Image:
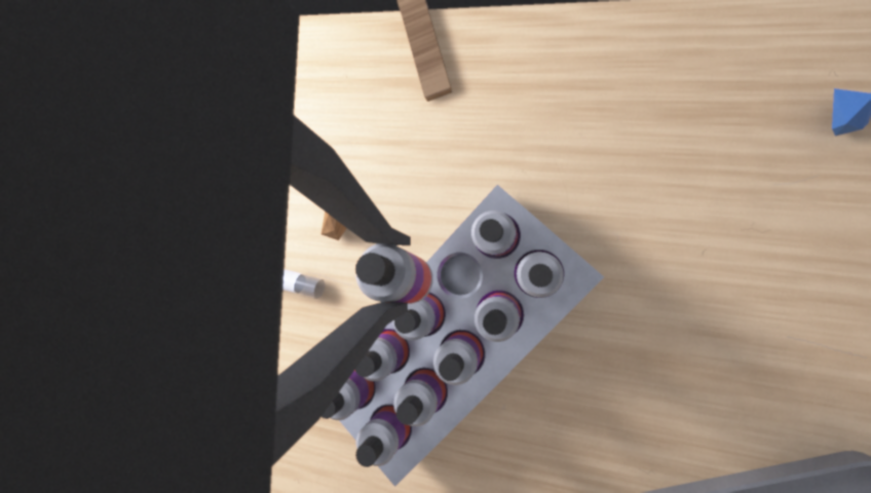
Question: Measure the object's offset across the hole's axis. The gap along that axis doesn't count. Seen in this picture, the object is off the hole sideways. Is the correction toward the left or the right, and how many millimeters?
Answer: Toward the right, 15.3 mm
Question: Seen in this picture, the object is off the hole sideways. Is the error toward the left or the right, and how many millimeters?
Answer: Toward the left, 15.3 mm
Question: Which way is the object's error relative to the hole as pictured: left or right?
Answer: Left
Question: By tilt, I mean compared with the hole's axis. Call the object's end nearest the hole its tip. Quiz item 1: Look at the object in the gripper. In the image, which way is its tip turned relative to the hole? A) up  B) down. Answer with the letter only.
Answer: B
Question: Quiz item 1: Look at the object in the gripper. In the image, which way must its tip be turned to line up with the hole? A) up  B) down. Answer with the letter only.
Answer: A
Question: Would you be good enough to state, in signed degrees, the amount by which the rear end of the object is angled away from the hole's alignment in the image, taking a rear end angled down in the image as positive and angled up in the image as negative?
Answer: -7°
